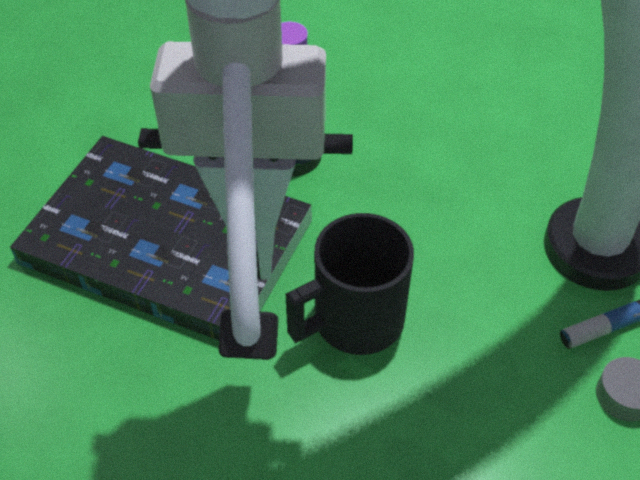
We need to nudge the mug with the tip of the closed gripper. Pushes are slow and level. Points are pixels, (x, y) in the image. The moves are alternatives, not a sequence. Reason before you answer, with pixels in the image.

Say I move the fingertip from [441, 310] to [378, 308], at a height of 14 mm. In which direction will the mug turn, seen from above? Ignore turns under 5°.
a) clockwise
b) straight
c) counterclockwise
Center of mass: [354, 292]
Looking along the push, its line passes 1 mm right of the center of mass.
That leaves almost no lever to turn it.
Answer: b

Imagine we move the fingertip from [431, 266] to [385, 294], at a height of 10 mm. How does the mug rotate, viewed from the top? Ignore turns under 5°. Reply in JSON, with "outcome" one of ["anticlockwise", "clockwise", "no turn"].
Center of mass: [354, 292]
Looking along the push, its line passes 1 mm left of the center of mass.
That leaves almost no lever to turn it.
Answer: {"outcome": "no turn"}

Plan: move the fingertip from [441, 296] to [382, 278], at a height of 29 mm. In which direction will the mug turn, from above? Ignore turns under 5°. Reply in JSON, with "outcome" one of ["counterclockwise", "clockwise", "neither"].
Center of mass: [354, 292]
Looking along the push, its line passes 26 mm right of the center of mass.
Pushing on the right turns it counterclockwise.
Answer: {"outcome": "counterclockwise"}

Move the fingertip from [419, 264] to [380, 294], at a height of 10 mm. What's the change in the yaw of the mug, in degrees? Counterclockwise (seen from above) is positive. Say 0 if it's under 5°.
Center of mass: [354, 292]
Looking along the push, its line passes 1 mm left of the center of mass.
That leaves almost no lever to turn it.
Answer: 0
